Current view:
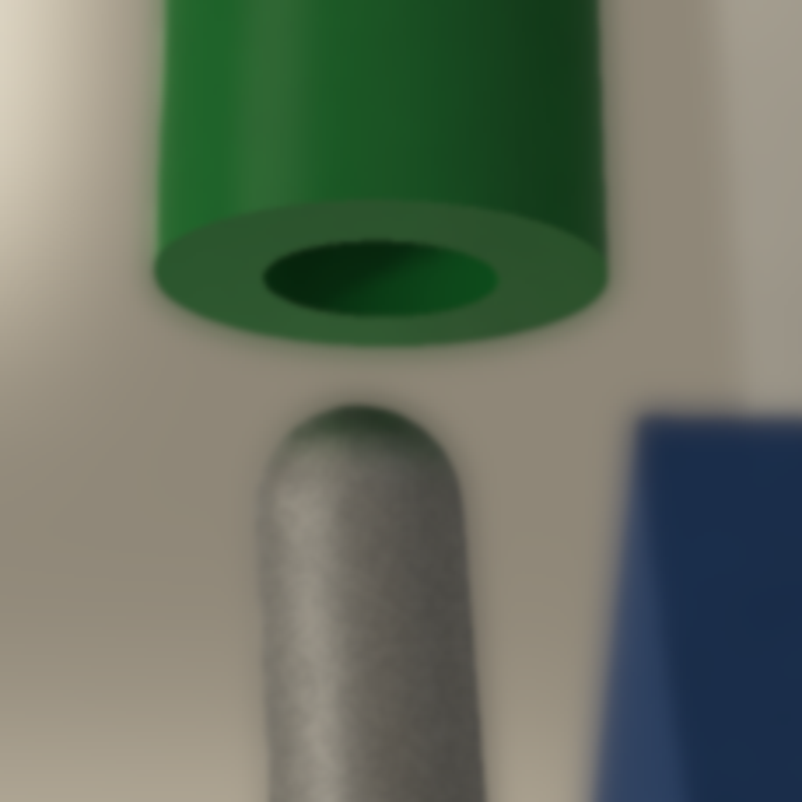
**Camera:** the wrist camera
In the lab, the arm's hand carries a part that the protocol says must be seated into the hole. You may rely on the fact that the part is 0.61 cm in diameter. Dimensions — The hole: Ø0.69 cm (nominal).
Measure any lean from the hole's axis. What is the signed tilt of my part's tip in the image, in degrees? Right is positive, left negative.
-4°

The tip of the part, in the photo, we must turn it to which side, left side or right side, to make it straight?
right

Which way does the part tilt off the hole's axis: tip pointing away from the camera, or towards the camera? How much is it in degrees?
5° towards

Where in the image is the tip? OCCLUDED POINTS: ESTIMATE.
(352, 406)

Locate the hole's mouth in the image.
(380, 280)

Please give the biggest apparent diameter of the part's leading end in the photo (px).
96

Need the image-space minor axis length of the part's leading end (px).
19

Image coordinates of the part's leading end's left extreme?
(304, 408)

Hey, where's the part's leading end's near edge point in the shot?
(352, 396)

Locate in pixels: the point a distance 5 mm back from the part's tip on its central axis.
(363, 584)

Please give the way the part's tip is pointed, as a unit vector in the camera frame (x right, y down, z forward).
[-0.05, -0.92, 0.38]

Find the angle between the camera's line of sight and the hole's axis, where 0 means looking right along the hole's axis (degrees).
71

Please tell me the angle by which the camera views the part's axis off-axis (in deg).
79

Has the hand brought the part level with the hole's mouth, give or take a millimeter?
No

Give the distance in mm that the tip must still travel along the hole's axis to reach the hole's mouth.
3.8 mm

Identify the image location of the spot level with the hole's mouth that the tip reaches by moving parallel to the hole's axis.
(353, 279)
